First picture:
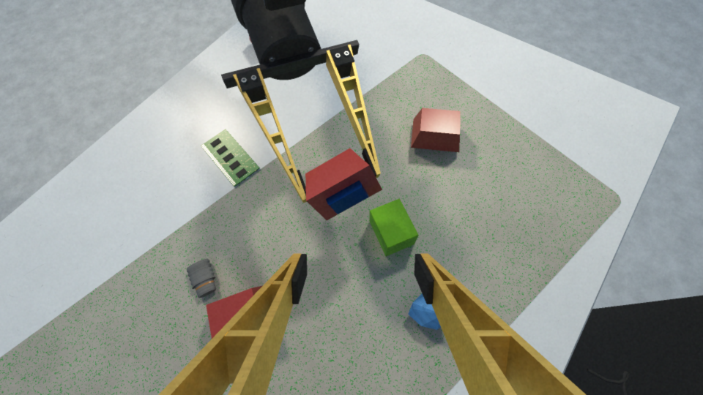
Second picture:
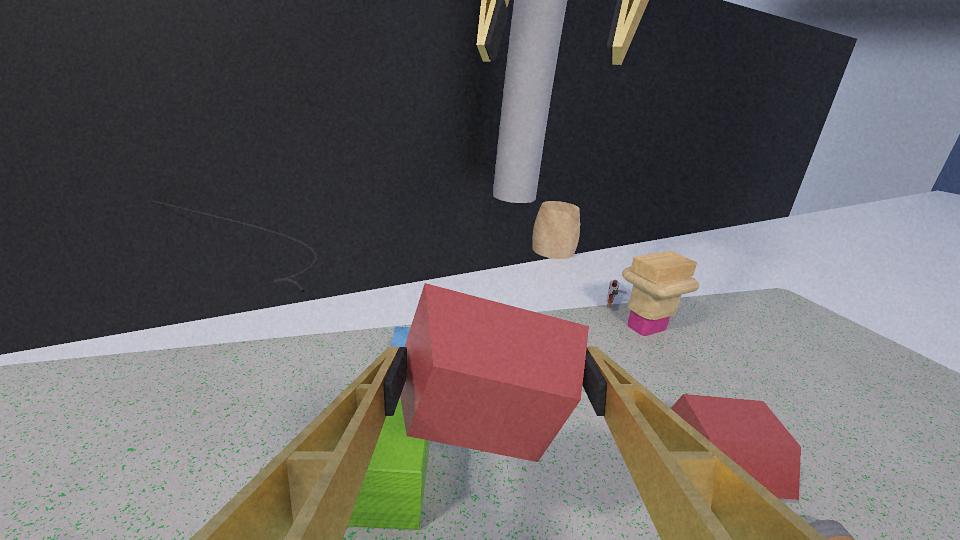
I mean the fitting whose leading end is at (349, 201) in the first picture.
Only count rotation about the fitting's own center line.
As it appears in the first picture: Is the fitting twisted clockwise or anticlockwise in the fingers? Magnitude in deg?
Anticlockwise, 18 degrees
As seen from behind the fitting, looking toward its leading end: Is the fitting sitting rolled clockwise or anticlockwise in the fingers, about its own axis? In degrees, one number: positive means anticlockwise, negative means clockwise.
-18
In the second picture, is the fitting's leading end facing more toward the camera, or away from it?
Away
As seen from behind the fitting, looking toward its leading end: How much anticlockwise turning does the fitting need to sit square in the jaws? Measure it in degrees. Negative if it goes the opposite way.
18
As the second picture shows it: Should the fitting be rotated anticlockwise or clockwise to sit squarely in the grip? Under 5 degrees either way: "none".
Anticlockwise
